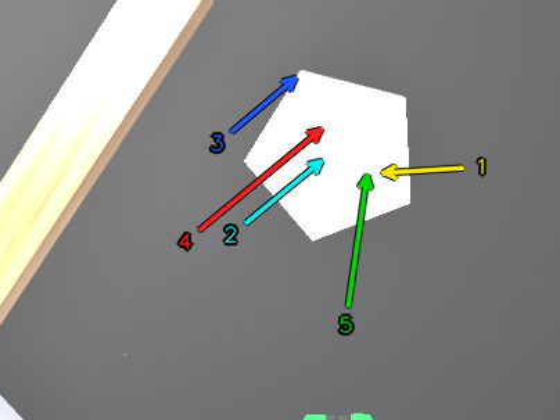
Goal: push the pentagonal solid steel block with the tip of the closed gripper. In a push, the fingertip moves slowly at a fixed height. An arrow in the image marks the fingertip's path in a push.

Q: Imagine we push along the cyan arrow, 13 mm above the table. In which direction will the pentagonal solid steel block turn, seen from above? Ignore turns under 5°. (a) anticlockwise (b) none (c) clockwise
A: b
